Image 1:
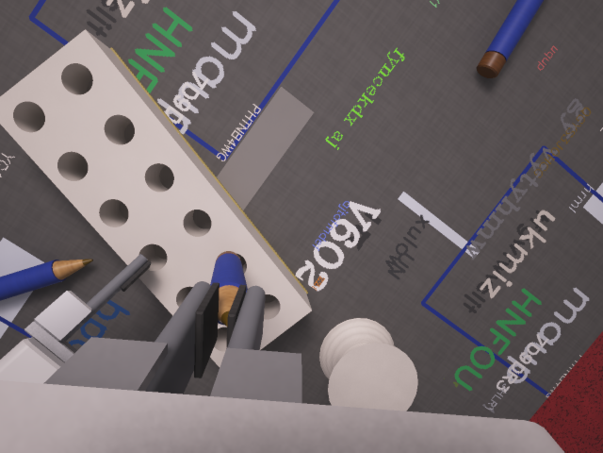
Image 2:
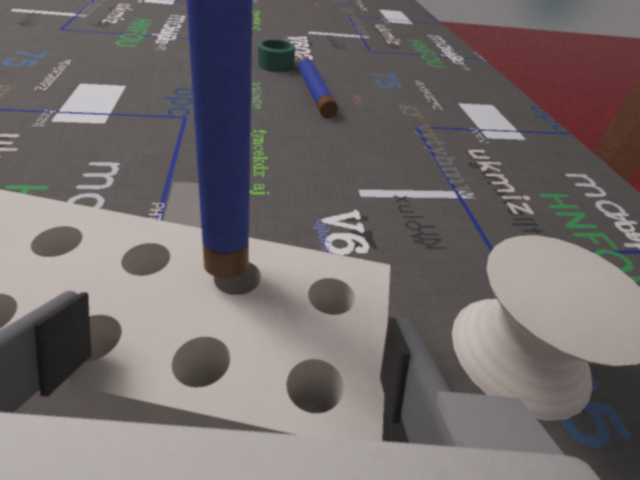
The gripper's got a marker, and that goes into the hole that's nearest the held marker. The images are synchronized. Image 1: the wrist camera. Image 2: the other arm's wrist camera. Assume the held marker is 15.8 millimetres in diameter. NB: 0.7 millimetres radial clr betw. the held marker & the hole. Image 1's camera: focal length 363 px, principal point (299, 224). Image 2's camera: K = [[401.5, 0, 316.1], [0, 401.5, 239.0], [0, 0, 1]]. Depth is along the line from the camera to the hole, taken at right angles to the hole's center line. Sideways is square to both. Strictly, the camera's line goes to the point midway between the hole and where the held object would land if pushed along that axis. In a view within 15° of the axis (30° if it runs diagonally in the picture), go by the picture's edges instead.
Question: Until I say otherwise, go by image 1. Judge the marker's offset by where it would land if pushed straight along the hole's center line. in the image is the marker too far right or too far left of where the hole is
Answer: too far left
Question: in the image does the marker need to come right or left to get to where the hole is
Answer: right
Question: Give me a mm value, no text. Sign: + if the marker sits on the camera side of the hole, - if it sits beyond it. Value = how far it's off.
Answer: 2.0
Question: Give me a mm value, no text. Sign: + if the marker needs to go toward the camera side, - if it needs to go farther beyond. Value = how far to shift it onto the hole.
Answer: -2.0
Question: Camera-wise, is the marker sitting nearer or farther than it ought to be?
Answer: nearer
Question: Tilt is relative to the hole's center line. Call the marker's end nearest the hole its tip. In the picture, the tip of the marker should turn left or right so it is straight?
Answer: right
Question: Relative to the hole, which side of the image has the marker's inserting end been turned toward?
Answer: Left
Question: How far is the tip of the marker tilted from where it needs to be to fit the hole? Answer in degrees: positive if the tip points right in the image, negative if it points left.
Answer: -3.4°
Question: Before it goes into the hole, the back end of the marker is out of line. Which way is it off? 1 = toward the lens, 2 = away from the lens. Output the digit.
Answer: 1
